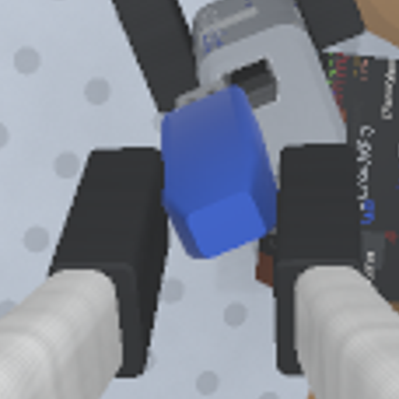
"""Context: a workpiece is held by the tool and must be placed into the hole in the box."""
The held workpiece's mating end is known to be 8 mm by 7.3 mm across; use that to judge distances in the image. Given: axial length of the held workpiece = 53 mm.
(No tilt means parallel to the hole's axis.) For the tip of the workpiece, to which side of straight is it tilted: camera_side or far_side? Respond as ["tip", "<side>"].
["tip", "far_side"]
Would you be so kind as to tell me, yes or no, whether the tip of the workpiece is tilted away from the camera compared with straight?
Yes
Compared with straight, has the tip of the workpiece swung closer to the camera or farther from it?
farther
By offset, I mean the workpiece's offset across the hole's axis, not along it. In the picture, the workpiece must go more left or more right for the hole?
More right
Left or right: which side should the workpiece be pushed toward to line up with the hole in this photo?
right
